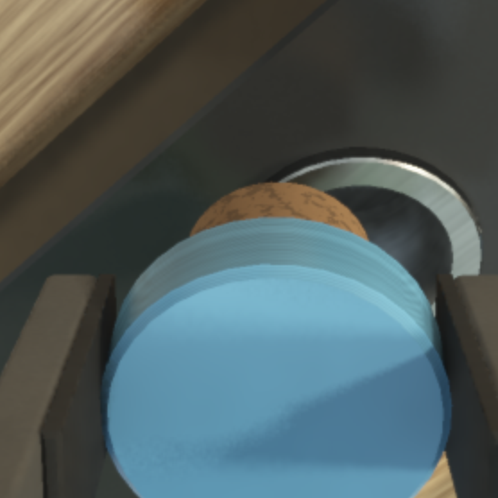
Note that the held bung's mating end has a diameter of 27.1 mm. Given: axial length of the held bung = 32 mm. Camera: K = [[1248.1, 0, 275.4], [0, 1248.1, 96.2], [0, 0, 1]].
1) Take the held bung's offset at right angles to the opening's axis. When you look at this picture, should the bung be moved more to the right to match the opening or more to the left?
right

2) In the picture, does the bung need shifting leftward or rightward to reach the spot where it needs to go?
It needs shifting rightward.

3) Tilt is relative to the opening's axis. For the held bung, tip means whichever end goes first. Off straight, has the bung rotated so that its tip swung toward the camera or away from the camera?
Away from the camera

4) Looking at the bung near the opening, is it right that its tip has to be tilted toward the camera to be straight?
Yes

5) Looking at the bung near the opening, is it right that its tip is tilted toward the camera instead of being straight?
No

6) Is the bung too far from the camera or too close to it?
Too close to the camera, by 12.1 mm.
